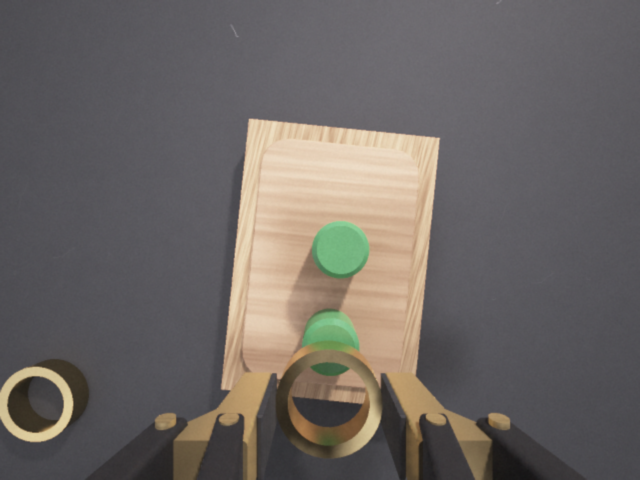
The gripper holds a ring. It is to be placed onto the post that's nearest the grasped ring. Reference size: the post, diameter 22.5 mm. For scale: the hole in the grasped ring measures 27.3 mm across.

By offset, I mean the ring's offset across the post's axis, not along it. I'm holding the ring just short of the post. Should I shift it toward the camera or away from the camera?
I should shift it toward the camera.
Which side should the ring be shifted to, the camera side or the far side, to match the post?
The camera side, 13 mm.
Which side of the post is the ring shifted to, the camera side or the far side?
The far side, 13 mm.
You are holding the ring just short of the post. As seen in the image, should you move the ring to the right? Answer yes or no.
Yes
